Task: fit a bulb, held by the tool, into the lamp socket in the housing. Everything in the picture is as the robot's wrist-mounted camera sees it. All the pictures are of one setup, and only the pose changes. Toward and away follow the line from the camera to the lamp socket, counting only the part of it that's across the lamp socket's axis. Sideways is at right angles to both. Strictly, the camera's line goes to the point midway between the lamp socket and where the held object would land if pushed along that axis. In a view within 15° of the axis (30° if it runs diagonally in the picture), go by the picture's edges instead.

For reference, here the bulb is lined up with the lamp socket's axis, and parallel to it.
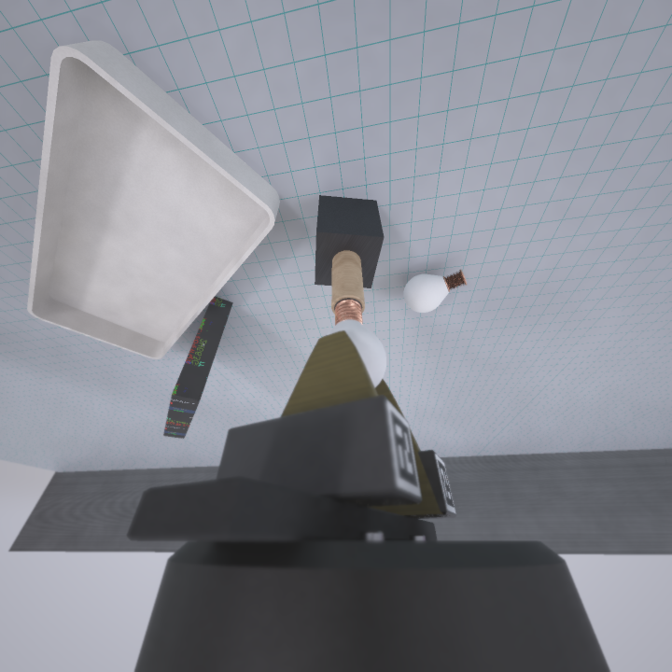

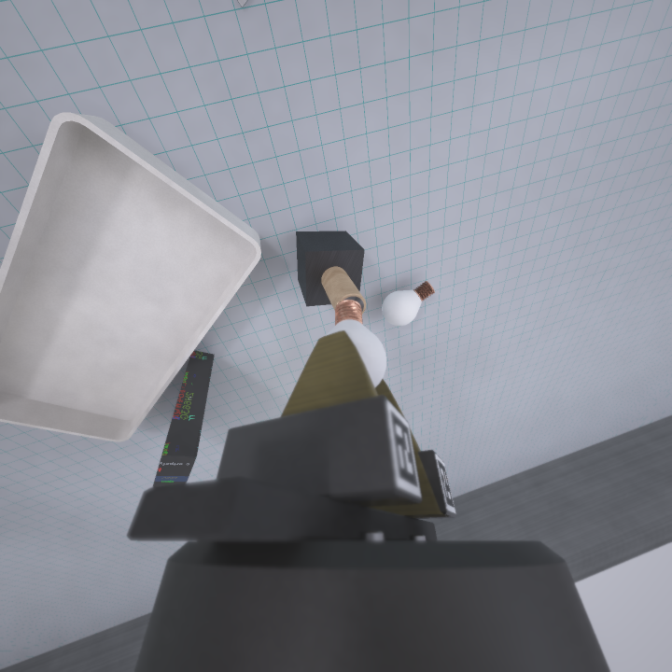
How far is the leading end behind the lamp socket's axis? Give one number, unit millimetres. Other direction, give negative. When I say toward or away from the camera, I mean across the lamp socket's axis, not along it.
-4.2

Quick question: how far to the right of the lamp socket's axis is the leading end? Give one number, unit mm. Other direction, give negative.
-1.2

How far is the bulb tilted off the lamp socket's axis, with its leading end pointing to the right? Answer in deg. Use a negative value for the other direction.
+19

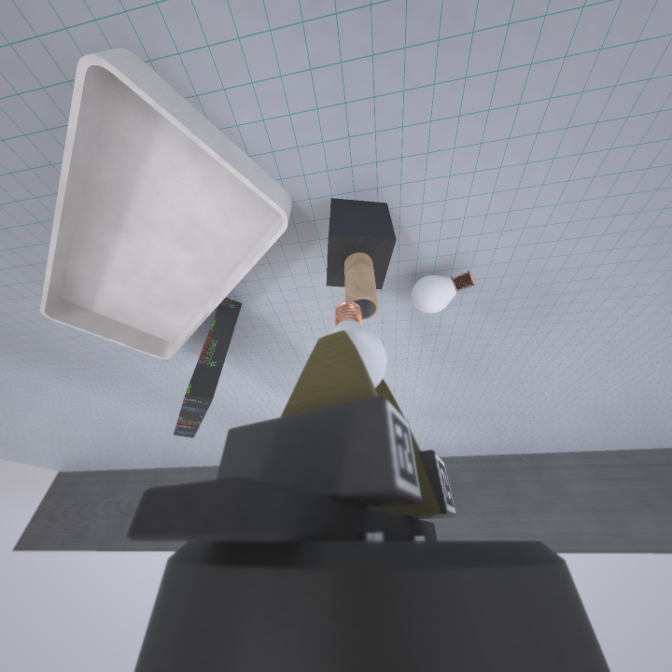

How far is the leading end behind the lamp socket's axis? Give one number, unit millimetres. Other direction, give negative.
-1.3

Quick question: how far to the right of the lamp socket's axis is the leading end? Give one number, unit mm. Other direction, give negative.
-6.4

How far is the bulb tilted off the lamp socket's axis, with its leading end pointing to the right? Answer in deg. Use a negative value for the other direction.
0

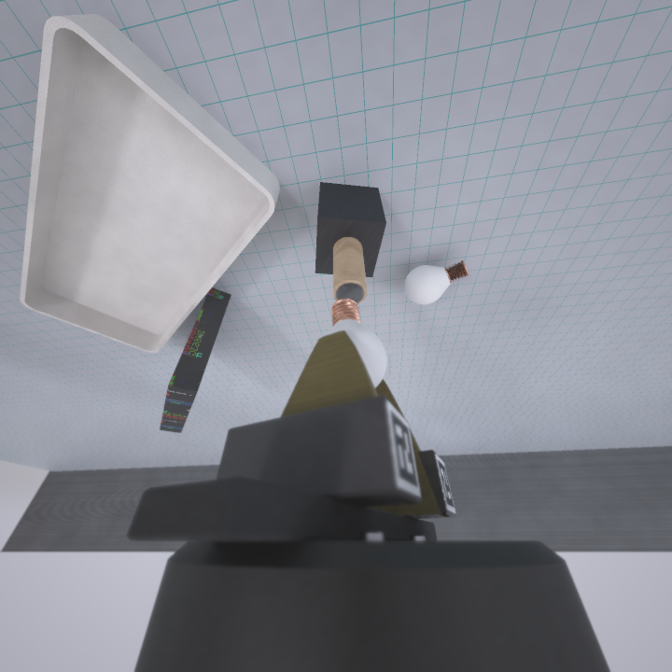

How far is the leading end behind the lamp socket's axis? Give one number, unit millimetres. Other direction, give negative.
+4.8

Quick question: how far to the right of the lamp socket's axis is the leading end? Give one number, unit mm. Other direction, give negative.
-2.6

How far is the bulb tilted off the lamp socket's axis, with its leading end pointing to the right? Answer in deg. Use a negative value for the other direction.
-3

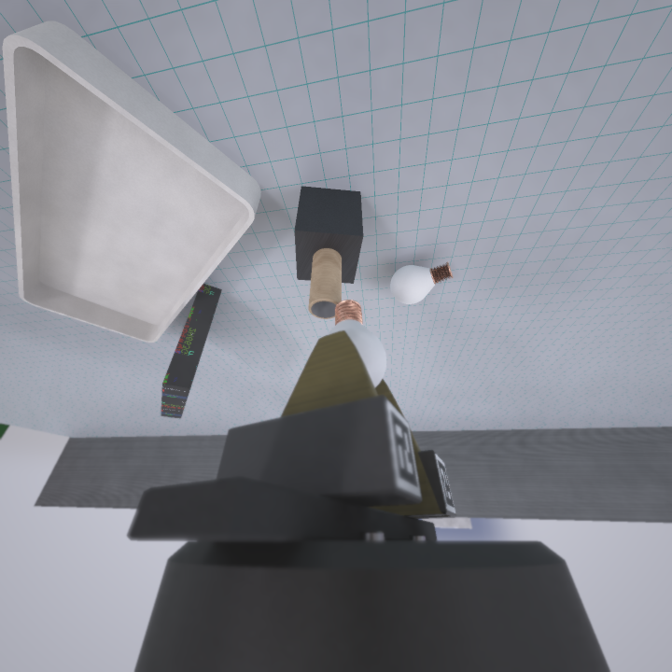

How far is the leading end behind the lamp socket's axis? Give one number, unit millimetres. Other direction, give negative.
-2.4

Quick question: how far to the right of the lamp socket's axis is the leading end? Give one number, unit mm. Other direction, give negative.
+10.6

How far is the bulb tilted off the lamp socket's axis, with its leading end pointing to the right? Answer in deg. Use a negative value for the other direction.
-1

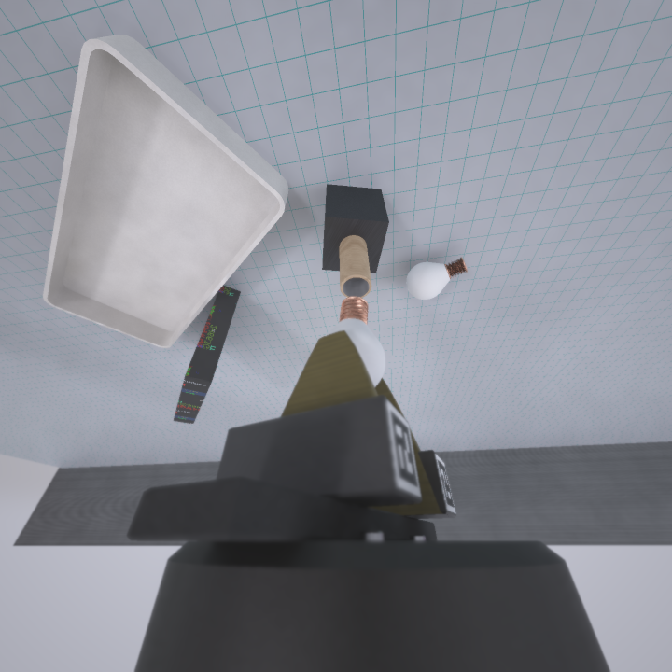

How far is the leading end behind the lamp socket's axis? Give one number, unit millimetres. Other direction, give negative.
-2.1

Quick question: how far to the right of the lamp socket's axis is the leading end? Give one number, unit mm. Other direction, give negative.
-0.9

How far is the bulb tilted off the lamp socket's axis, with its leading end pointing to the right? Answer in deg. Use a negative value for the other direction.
+7

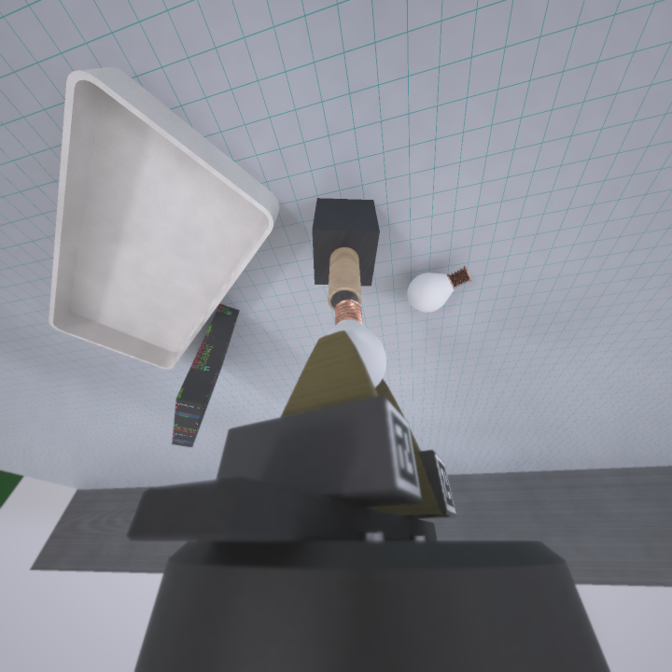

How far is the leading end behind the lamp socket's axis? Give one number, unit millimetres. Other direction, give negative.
+2.9

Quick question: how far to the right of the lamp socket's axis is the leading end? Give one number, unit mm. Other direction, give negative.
+1.5

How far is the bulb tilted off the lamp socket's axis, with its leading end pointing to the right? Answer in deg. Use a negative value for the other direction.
-1

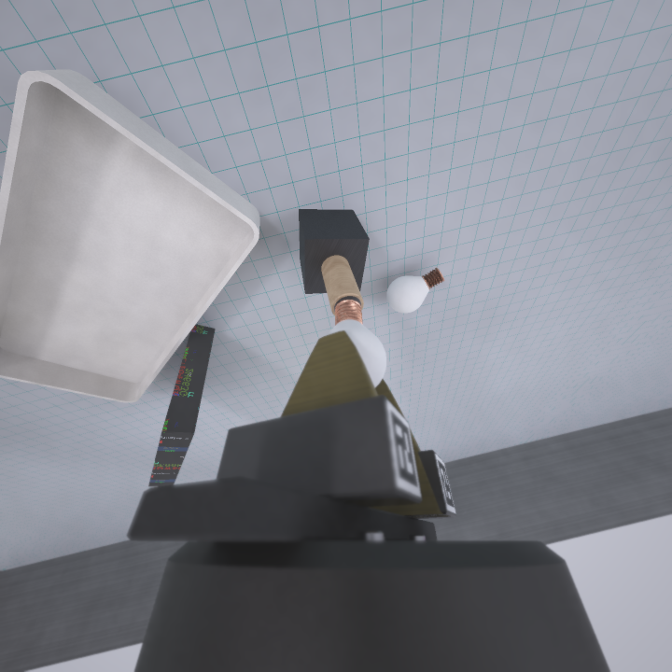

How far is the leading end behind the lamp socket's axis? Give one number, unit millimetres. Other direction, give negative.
-0.3

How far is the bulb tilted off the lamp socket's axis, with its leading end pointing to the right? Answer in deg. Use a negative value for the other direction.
+11
